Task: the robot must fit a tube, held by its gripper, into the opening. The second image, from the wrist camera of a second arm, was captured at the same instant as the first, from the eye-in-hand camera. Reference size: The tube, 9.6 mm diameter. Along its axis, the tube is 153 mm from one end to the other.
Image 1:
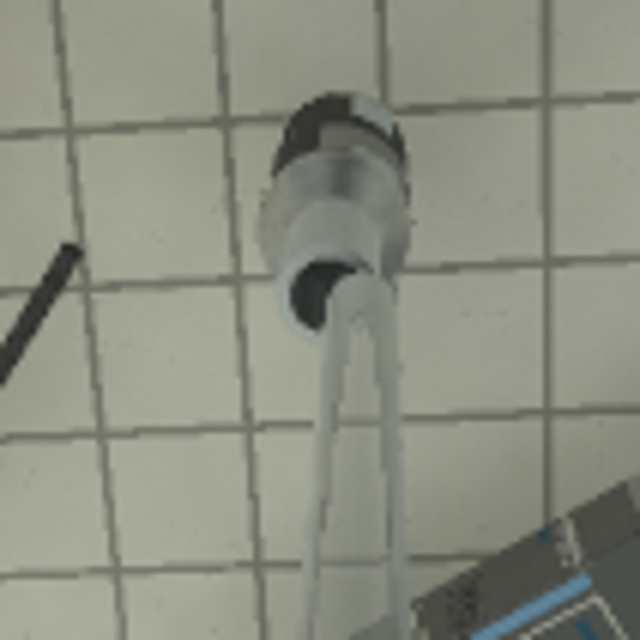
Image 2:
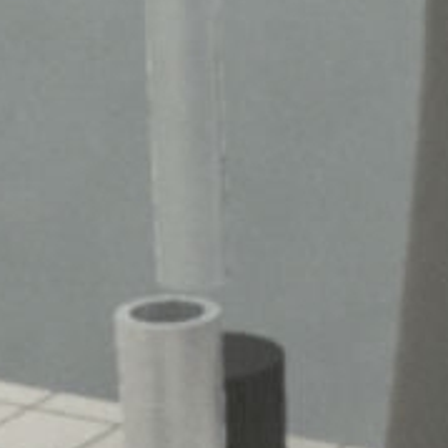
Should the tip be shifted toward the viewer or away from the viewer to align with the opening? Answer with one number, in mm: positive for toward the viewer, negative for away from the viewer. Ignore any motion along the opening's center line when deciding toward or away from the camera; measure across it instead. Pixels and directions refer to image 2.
-3.0

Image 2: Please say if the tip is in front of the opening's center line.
Yes

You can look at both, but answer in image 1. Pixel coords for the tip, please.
(361, 307)

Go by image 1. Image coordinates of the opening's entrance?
(327, 296)

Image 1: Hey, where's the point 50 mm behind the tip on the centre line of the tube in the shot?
(358, 422)

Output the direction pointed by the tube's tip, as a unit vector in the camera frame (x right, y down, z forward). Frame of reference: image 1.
[0.06, -0.40, 0.91]

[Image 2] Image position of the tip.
(193, 280)

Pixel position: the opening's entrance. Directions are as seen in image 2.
(167, 311)

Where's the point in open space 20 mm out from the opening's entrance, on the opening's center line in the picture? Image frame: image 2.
(161, 168)

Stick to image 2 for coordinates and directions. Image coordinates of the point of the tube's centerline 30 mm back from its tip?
(184, 56)

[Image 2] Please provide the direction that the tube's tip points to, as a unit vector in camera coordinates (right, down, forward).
[0.03, 0.93, 0.37]

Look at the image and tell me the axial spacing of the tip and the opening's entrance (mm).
5.2 mm

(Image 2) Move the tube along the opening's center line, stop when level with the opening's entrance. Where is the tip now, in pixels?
(195, 317)

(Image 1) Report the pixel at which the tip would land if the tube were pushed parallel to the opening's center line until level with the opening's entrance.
(362, 297)
